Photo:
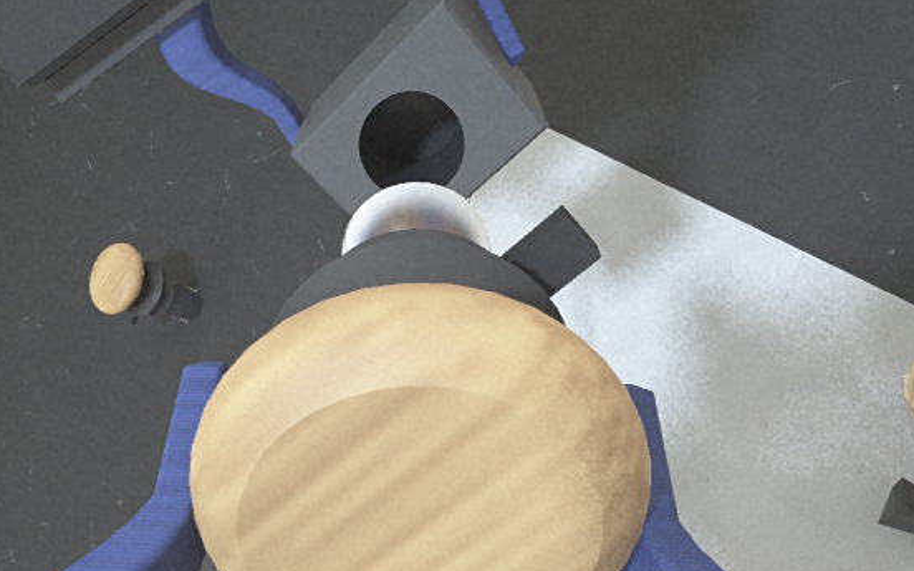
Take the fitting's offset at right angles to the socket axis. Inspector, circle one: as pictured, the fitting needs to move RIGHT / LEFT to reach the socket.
Left
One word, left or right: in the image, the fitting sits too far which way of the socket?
right
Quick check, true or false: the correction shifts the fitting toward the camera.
False
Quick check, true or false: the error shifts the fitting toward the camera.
True
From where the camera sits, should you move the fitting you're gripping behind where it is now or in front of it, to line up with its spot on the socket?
Behind
